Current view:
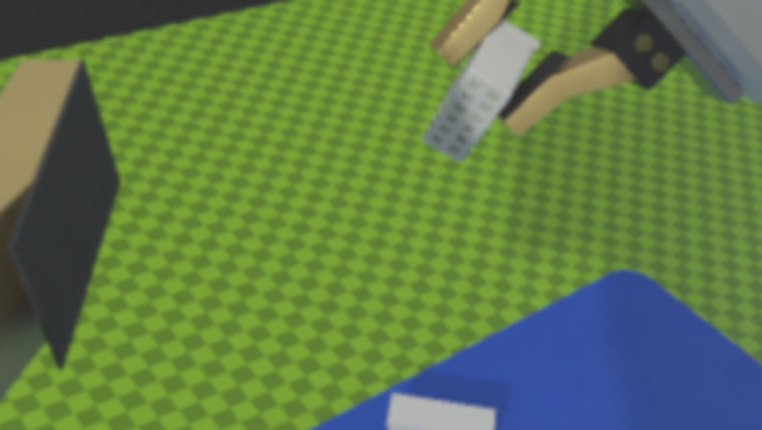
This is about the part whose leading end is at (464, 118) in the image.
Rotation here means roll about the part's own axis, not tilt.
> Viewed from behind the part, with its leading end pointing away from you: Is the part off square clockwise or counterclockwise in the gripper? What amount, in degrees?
Clockwise, 18 degrees

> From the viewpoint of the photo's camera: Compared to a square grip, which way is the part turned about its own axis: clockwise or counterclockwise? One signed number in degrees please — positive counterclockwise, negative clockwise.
18

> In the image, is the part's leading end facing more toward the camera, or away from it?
Toward

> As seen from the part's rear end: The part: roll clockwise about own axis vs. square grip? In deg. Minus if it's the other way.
18
